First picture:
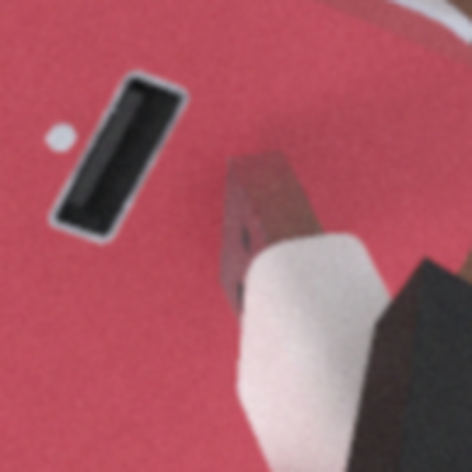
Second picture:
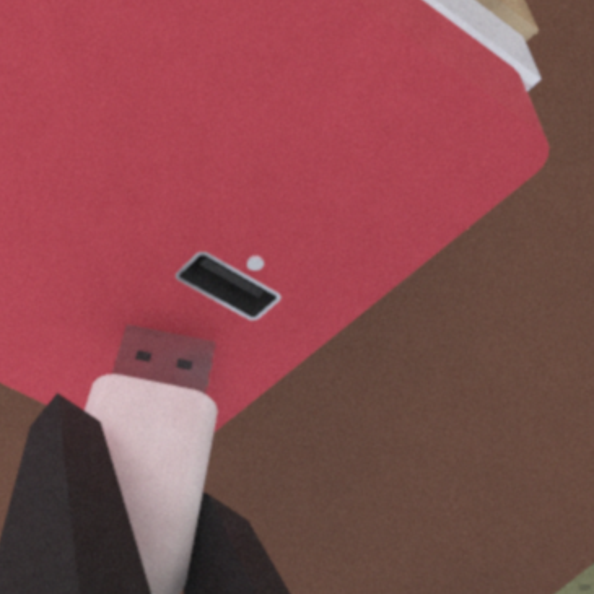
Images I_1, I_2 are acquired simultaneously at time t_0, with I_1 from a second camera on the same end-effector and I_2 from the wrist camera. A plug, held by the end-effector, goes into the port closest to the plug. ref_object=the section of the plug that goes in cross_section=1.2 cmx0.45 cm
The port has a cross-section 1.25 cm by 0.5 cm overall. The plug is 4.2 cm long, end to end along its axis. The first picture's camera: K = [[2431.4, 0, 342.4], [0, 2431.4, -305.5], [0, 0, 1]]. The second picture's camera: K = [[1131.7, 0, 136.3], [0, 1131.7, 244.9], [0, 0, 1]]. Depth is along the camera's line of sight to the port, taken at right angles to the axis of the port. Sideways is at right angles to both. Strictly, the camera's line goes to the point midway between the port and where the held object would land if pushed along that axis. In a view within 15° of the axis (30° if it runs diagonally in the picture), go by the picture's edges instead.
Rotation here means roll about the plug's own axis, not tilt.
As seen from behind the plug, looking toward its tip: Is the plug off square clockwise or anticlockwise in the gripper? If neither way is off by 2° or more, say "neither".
anticlockwise
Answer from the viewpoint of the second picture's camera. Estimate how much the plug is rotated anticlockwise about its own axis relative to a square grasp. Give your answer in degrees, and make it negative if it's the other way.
+31
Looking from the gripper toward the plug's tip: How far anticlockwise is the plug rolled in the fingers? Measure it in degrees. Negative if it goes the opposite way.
+31
